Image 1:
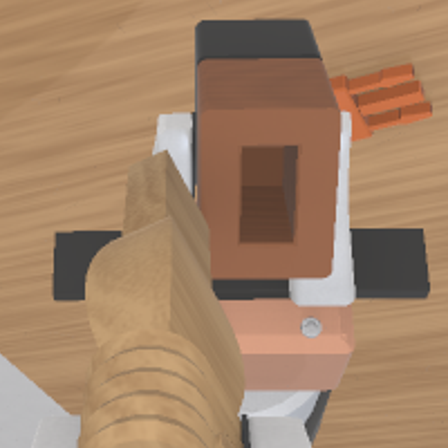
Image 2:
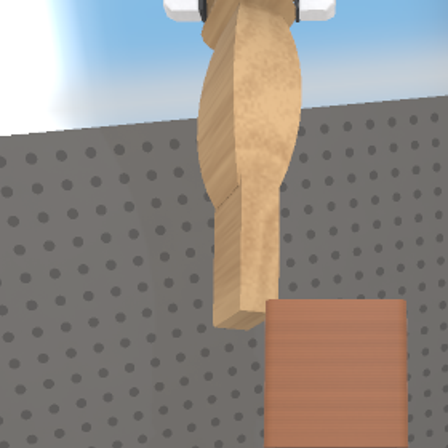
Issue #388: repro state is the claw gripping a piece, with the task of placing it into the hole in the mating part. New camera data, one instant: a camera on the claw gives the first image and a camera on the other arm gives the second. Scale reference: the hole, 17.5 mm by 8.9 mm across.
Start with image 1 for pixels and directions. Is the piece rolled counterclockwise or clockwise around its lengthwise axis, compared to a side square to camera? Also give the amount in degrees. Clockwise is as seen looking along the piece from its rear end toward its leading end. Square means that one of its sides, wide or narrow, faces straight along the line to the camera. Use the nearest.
27 deg counterclockwise
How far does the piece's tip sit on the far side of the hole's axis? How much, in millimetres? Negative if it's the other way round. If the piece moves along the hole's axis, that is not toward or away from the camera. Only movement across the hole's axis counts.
-2.0
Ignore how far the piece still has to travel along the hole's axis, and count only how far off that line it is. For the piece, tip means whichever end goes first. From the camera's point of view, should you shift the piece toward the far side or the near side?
The far side
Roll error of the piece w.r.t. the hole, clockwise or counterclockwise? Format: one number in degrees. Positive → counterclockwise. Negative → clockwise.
25
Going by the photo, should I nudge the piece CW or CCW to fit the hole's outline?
Nudge it 25° CW.
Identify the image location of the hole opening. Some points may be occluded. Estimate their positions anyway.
(268, 197)
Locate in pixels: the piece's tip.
(169, 194)
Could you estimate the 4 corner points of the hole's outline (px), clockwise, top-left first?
(241, 147), (298, 147), (293, 244), (239, 244)
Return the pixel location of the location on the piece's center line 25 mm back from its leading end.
(167, 274)
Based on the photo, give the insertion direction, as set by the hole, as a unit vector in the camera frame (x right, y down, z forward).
[0.03, -0.46, 0.89]
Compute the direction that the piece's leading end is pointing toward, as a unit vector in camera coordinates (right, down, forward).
[0.04, -0.46, 0.89]
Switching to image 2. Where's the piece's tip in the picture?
(244, 320)
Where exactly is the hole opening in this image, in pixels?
(335, 320)
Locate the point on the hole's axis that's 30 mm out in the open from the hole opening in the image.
(335, 155)
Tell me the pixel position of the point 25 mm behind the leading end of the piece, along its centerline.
(246, 183)
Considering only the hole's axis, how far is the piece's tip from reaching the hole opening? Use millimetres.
0.2 mm
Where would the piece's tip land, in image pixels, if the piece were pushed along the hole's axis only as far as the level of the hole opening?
(244, 321)
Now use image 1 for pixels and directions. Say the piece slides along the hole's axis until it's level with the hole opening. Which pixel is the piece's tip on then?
(169, 193)
